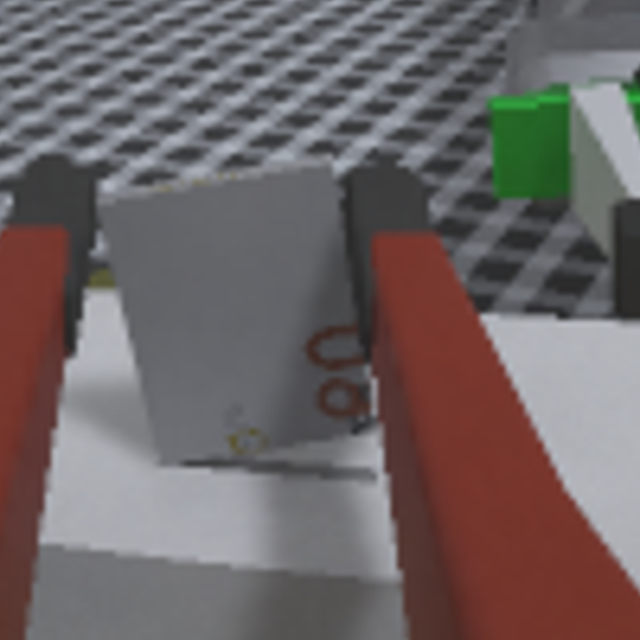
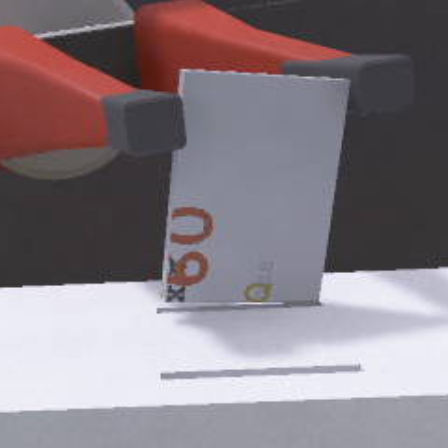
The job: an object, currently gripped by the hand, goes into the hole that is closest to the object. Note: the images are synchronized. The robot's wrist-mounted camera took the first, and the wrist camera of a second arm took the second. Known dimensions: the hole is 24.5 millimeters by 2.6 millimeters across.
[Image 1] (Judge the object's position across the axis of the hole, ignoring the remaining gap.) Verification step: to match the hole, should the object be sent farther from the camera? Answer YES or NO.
NO

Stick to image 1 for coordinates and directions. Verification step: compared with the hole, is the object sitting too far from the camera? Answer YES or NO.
YES

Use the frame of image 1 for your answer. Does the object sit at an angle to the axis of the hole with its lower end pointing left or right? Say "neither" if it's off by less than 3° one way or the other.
right

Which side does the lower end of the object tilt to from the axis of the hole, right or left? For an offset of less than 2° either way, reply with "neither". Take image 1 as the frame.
right

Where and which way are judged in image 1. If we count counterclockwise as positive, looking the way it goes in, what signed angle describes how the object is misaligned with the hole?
15°

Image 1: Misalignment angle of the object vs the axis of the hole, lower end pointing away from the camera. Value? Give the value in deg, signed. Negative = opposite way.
-2

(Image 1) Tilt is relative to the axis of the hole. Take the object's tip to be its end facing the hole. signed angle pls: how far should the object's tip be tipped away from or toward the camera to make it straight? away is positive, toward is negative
+2°
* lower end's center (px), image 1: [269, 445]
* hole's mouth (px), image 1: [267, 467]
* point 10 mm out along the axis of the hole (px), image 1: [261, 388]
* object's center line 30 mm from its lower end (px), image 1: [216, 195]
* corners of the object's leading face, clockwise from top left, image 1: [162, 457], [376, 422], [378, 432], [161, 467]
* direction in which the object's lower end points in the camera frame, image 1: [0.15, 0.90, 0.40]
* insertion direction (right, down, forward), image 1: [0.03, 0.91, 0.42]
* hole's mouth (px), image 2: [238, 307]
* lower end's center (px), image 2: [240, 300]
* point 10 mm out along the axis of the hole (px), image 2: [238, 241]
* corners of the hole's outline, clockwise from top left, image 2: [156, 308], [320, 301], [323, 306], [157, 313]
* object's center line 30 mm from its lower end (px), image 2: [264, 89]
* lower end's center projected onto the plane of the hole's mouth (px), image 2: [240, 310]
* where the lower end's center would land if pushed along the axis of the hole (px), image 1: [270, 457]
